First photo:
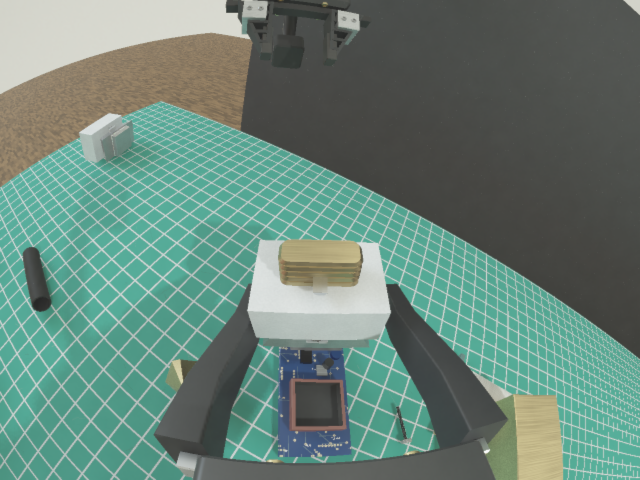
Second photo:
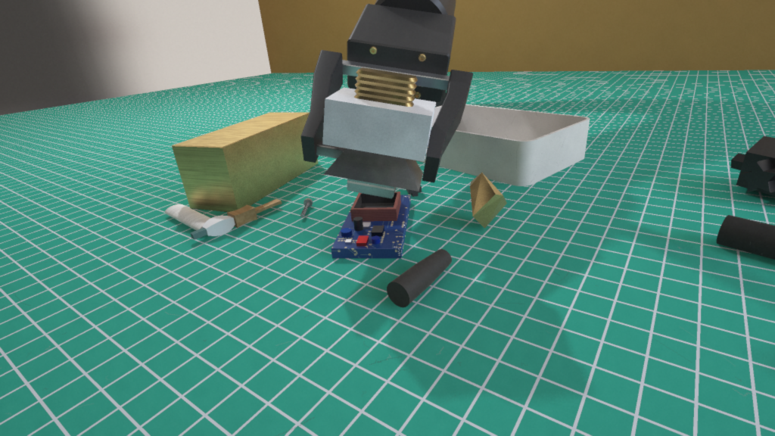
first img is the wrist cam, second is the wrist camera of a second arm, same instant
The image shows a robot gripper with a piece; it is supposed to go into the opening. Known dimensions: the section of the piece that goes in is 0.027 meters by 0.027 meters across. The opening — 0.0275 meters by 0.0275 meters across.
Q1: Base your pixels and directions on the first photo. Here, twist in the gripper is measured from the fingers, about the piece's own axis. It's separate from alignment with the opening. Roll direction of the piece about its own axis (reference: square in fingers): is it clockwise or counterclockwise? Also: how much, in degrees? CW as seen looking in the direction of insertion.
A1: clockwise, 1.2 deg
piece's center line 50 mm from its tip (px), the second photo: (383,102)
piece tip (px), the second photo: (373,186)
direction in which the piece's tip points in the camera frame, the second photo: [-0.12, 0.88, 0.46]
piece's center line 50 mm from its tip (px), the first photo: (319,275)
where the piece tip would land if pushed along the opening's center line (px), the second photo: (377,223)

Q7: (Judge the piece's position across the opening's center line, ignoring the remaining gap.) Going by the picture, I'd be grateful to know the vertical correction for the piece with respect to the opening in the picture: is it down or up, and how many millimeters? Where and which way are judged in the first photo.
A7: Down, 37.6 mm
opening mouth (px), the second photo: (376,200)
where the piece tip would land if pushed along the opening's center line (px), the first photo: (307,345)
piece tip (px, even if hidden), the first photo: (315,329)

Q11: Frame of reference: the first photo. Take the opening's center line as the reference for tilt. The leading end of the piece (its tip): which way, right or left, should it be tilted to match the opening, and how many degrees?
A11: Left, 11.4°

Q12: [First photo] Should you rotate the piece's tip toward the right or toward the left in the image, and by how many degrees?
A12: Toward the left, 11.4°

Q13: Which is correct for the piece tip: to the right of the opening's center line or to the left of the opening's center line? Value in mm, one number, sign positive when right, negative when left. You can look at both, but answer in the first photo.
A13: -7.7

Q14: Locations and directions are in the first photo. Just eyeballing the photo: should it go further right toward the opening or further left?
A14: It should go further right.
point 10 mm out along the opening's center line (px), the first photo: (323,400)
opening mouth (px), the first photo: (318,404)

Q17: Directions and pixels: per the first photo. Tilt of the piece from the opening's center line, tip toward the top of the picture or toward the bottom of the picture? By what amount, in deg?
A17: down, 0.7 deg

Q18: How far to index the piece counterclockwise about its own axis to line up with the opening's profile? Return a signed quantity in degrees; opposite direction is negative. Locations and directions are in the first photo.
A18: +2.3

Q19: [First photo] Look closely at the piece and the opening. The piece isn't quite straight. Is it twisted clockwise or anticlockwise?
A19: clockwise
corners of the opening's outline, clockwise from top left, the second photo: (360,193), (397,192), (393,207), (353,208)

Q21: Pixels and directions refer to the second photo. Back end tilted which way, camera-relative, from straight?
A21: Toward the camera.

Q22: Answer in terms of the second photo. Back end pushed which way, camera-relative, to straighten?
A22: Away from the camera.

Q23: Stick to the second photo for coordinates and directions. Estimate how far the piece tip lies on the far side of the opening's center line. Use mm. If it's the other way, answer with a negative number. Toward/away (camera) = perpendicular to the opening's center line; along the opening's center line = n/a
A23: -38.4

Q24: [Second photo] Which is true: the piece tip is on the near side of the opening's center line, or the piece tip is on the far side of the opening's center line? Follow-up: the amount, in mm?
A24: near side, 38.4 mm
